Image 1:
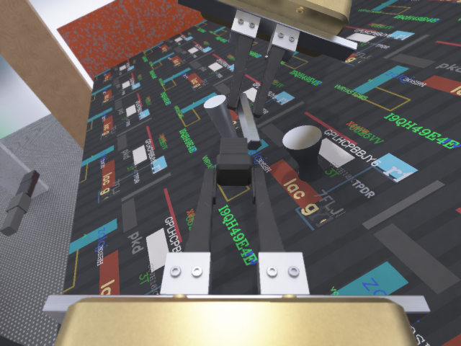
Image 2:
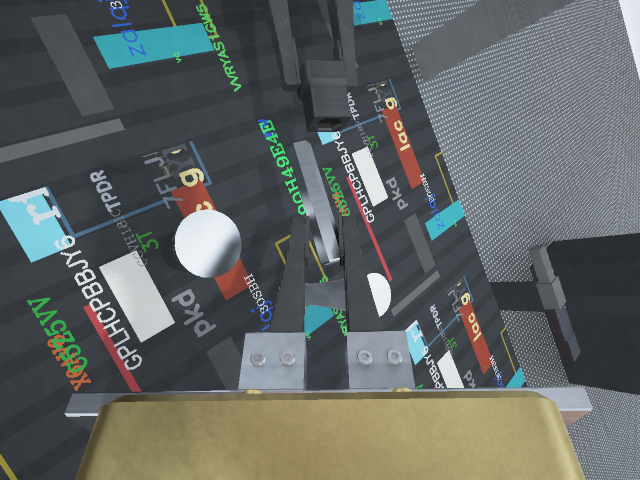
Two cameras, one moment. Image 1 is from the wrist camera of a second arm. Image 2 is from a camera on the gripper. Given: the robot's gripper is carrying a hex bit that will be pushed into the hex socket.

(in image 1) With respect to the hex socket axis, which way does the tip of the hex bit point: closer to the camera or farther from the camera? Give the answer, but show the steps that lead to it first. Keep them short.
Tip at (254,145)
30 mm back along its center line: (245,114)
If it were straight, that would be at (251,116)
The difference has a component of 2.5 px closer to the camera
At about 1.27 px/mm, that's 2.5 / 1.27 = 2.0 mm
Its tail end leans asin(2.0 / 30) = 4° that way, so its tip points farther from the camera
=> Farther
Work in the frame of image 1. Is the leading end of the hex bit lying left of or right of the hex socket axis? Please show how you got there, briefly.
Tip at (254,145), hex socket at (233,146)
Gap along the axis ≈ 6.2 mm
Pushed straight in, it lands at (254,152)
Its miss has a component of 20.7 px right
Scale that way ≈ 1.75 px/mm
Offset = 20.7 / 1.75 = 11.8 mm
=> Right
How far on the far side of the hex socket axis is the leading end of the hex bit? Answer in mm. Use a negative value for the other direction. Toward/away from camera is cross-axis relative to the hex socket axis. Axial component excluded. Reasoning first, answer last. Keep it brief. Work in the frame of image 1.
Image 1: tip at (254,145), hex socket at (233,146)
Image 2: tip at (298,145), hex socket at (328,124)
Let g be the gap along the axis, d the offset away from image 1's camera, and s the offset to the right in image 1
s ≈ 11.8 mm
In image 1 it looks 0.6 mm out along the axis: 0.66 g - 0.75 d + 0.04 s = 0.6
In image 2 it looks 5.8 mm out along the axis: 0.91 g + 0.37 d - 0.16 s = 5.8
Solving: g = 6.3 mm, d = 5.3 mm
=> 5.3
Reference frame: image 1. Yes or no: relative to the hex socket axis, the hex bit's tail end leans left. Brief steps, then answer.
Tip at (254,145)
30 mm back along its center line: (245,114)
If it were straight, that would be at (251,116)
The difference has a component of 6.5 px left
At about 1.51 px/mm, that's 6.5 / 1.51 = 4.3 mm
Its tail end leans asin(4.3 / 30) = 8° that way, so its tip points right
=> Yes
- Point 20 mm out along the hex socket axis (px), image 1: (233,125)
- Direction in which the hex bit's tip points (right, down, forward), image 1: [0.14, 0.76, -0.64]
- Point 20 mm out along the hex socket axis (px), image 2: (335,173)
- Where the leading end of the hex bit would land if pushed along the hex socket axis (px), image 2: (296,130)
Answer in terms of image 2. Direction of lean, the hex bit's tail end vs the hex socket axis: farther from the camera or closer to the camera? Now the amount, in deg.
Closer, 1 degree
